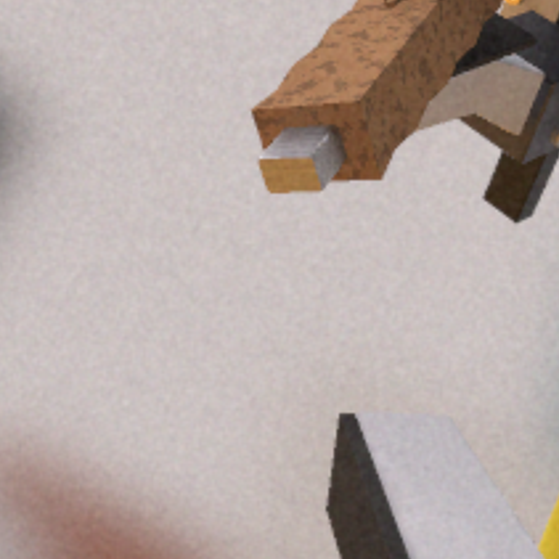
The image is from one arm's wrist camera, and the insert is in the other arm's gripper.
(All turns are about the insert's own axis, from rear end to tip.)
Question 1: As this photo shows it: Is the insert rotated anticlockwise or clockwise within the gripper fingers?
anticlockwise

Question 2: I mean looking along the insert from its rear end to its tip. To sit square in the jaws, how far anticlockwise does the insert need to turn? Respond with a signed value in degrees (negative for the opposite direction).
31

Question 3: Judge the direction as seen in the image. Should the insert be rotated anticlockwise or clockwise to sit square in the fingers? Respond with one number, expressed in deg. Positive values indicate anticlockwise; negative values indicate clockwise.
-31
